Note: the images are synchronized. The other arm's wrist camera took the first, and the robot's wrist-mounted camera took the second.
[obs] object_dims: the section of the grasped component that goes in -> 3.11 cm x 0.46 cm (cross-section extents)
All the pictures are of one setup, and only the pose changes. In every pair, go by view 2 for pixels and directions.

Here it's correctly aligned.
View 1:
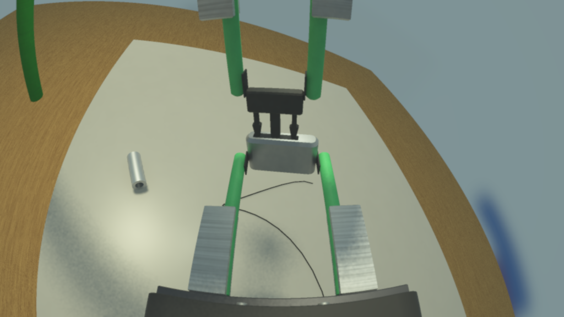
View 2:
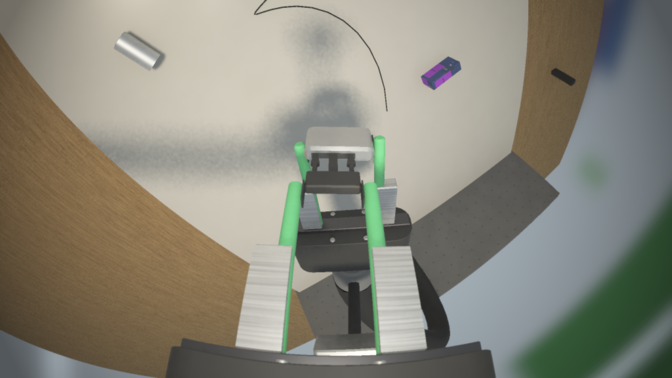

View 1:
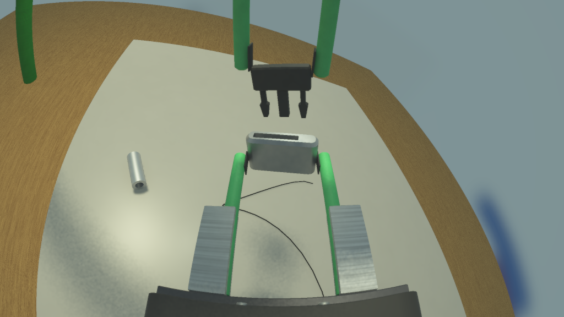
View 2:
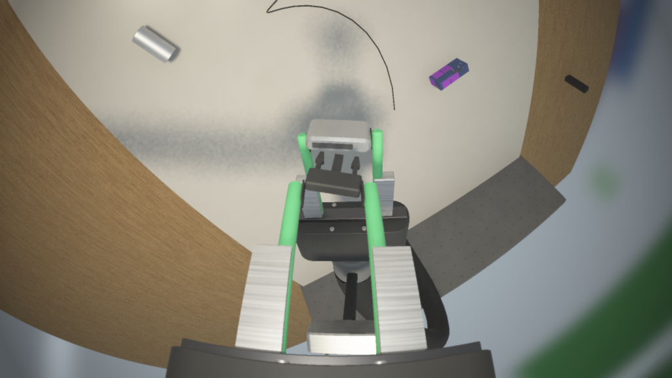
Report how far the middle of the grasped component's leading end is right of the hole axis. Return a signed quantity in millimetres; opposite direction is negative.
6
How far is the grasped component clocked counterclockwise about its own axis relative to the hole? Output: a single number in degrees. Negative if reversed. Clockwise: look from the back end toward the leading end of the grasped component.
-3.5
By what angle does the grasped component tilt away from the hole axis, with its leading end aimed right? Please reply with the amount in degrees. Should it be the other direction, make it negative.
4.6
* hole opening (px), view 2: (332, 146)
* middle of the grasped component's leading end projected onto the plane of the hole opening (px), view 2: (340, 143)
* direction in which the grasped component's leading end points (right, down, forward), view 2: [0.14, -0.70, 0.70]
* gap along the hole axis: 16 mm

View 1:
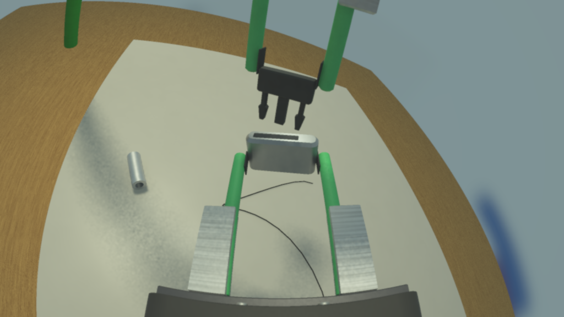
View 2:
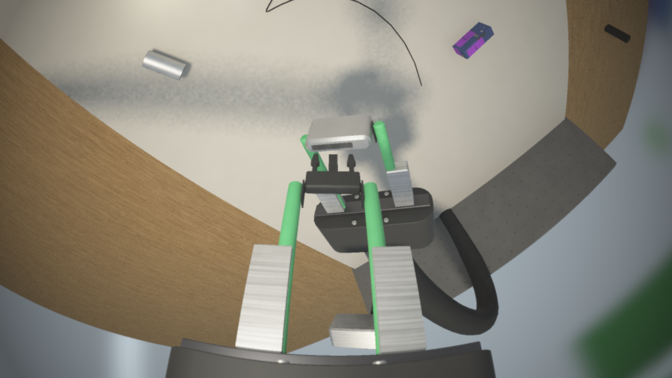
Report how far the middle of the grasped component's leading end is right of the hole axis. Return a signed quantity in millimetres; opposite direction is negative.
3
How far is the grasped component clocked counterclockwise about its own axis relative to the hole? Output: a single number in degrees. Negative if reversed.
-12.4
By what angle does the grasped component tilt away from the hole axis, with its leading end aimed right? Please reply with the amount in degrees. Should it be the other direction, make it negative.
-6.1
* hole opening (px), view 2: (331, 146)
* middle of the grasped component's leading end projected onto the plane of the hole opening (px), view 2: (335, 145)
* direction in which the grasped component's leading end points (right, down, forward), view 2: [0.00, -0.70, 0.71]
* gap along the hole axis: 11 mm

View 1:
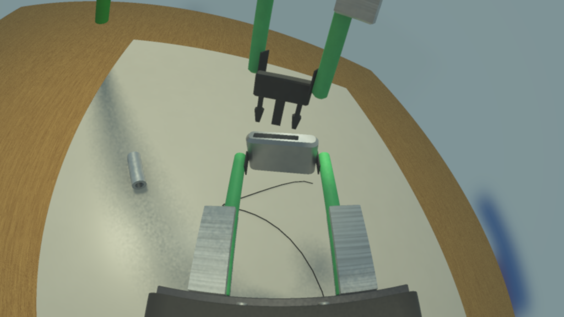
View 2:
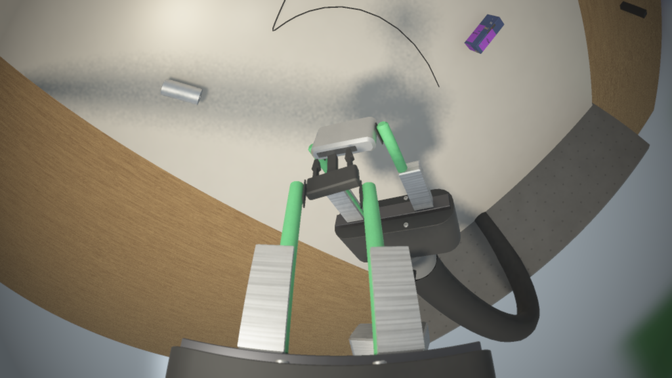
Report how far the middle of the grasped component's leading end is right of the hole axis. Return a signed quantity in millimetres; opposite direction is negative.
-2
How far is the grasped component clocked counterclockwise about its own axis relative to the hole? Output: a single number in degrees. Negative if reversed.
1.6
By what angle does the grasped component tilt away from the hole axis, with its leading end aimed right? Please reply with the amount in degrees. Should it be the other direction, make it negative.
-8.4
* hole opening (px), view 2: (336, 151)
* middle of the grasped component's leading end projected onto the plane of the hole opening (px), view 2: (334, 148)
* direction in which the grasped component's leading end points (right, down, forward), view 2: [0.00, -0.70, 0.71]
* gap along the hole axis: 9 mm

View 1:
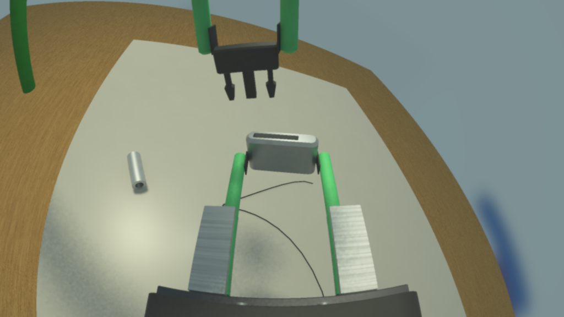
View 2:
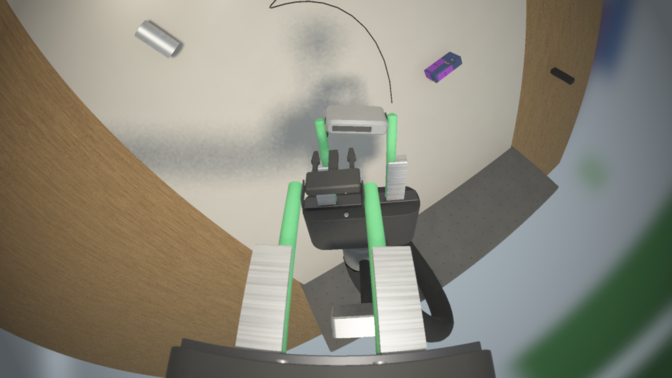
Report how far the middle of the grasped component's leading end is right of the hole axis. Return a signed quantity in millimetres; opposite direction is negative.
-14
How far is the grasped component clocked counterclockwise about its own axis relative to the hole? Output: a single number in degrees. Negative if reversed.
8.8
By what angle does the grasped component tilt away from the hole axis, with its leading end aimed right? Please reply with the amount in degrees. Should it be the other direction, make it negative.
0.9
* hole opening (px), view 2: (351, 128)
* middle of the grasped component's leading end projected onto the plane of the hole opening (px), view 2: (333, 129)
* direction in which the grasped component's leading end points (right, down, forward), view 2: [0.01, -0.79, 0.61]
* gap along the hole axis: 31 mm
